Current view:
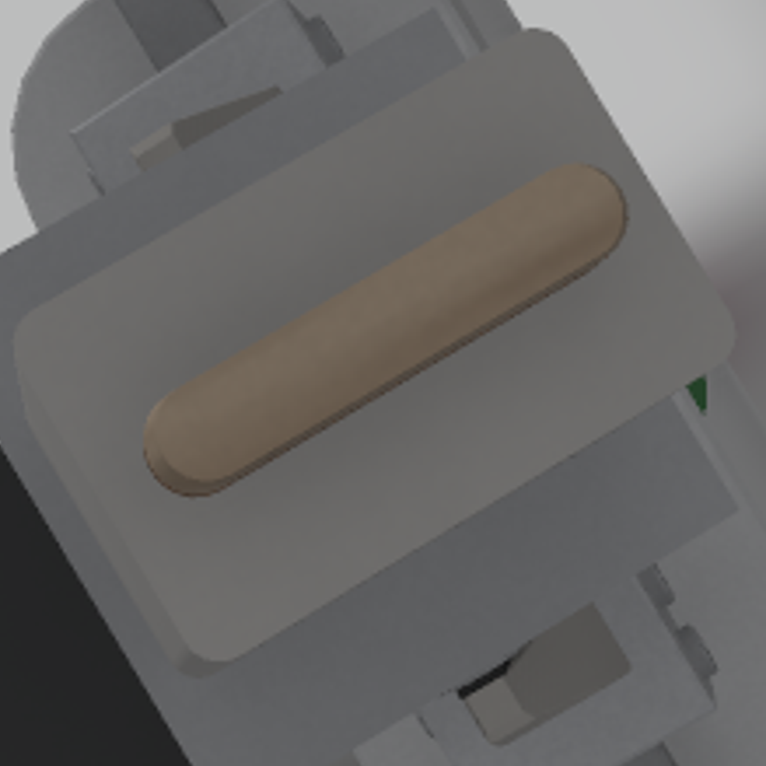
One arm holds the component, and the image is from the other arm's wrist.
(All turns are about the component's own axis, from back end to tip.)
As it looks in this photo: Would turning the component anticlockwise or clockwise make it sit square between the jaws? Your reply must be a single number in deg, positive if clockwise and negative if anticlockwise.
0

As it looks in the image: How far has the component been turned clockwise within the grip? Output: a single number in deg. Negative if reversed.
0

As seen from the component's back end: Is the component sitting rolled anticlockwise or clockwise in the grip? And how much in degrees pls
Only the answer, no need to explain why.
0°
